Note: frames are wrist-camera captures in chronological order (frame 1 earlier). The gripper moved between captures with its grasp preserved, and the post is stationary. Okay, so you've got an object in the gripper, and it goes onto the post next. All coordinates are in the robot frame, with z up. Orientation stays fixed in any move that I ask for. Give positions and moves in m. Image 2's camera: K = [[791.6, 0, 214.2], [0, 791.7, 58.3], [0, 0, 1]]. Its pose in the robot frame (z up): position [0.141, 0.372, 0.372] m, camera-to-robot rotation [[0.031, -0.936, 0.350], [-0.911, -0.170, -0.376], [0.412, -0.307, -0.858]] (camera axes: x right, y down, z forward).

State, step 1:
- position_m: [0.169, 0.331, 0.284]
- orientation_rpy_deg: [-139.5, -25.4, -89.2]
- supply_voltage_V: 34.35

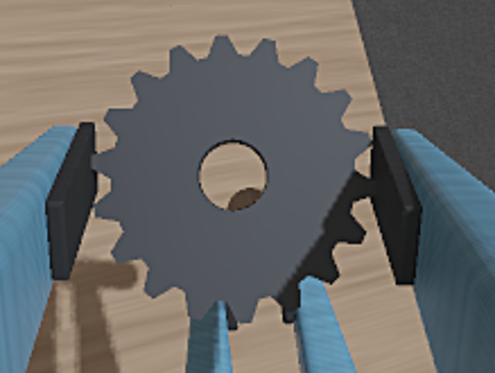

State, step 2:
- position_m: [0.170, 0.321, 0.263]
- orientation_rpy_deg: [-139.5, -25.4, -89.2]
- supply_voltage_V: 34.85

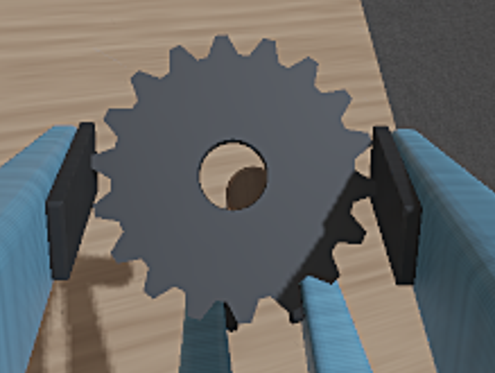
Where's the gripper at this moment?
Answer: [0.170, 0.321, 0.263]
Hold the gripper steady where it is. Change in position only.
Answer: [0.000, 0.000, 0.000]
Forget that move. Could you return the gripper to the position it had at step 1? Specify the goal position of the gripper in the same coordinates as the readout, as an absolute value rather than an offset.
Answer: [0.169, 0.331, 0.284]
